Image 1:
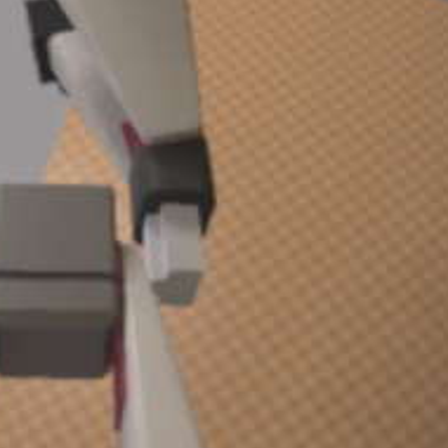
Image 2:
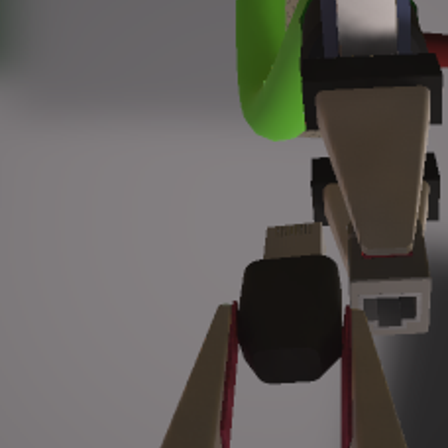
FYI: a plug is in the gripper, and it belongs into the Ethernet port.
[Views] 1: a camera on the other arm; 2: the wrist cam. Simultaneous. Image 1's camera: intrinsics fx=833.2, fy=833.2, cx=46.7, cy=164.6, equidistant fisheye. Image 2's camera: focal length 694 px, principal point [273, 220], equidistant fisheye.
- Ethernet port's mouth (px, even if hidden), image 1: [53, 220]
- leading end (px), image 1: [180, 289]
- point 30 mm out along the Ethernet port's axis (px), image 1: [55, 89]
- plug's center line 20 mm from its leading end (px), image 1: [171, 202]
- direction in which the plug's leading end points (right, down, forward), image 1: [-0.02, 0.75, -0.66]
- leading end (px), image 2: [296, 236]
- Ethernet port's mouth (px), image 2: [390, 308]
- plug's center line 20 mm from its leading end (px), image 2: [292, 300]
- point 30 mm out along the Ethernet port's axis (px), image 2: [397, 411]
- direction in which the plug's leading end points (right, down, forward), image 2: [0.07, -0.60, 0.80]
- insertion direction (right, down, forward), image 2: [0.07, -0.60, 0.80]
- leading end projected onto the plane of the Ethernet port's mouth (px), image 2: [296, 235]
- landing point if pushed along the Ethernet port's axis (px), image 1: [180, 290]
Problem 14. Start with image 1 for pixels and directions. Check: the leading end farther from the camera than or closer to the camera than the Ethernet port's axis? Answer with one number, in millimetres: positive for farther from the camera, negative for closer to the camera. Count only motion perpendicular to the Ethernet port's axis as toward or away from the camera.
22.0
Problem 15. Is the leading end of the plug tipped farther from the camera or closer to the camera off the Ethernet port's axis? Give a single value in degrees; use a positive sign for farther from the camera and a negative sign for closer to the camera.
0
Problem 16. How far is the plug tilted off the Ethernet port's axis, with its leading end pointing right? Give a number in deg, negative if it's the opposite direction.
0
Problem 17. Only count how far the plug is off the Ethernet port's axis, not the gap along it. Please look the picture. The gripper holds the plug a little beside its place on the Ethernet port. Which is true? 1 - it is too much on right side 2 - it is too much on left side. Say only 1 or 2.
1
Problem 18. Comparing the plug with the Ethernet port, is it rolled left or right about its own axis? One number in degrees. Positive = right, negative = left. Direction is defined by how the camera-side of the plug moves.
4
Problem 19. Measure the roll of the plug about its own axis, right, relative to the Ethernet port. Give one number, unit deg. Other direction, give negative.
4
